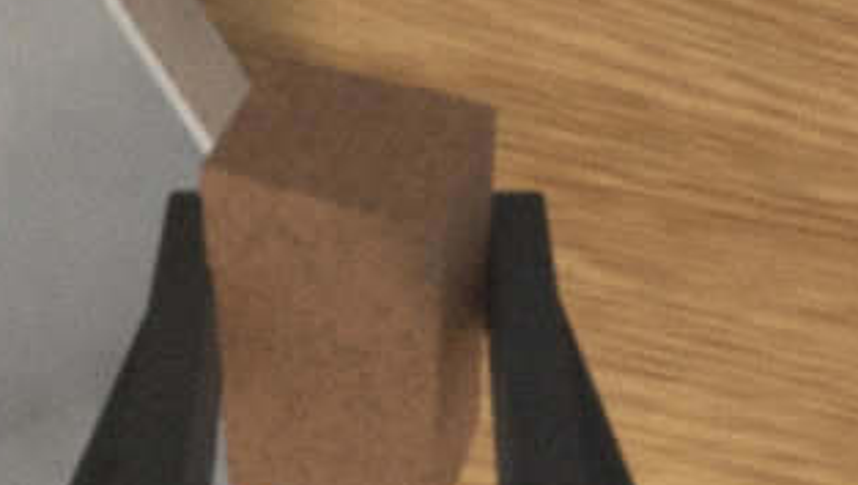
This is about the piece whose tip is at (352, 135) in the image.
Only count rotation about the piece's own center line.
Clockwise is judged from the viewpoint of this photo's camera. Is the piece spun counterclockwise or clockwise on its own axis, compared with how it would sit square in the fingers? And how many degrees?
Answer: Clockwise, 20°
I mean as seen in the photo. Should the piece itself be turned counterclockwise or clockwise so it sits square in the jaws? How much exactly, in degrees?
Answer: Counterclockwise, 20°
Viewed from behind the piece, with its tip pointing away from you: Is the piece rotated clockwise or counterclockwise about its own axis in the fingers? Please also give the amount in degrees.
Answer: Counterclockwise, 20°
